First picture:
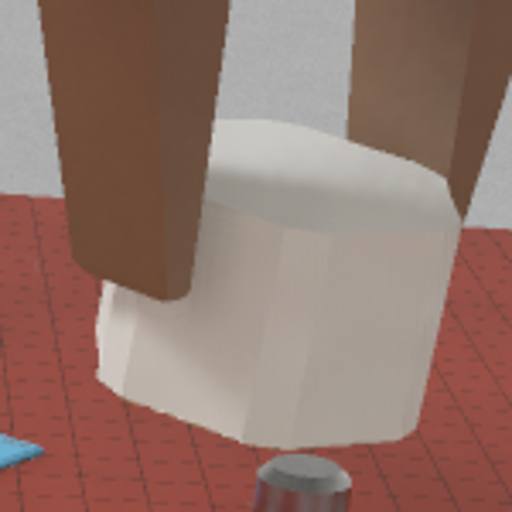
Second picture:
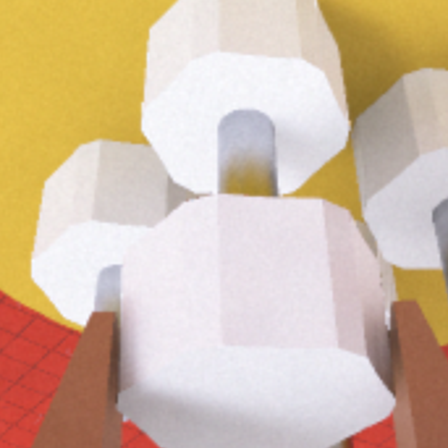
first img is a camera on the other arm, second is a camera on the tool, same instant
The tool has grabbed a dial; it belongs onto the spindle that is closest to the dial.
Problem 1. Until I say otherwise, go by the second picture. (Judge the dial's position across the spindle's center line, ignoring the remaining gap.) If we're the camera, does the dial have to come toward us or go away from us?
away from us

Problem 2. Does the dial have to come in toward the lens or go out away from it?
out

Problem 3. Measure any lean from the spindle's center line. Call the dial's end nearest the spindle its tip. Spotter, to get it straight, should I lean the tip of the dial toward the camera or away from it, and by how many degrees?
Away from the camera, 7°

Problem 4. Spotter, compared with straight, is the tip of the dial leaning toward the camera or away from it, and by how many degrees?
Toward the camera, 7°

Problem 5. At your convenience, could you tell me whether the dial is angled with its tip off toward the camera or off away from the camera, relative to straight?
Toward
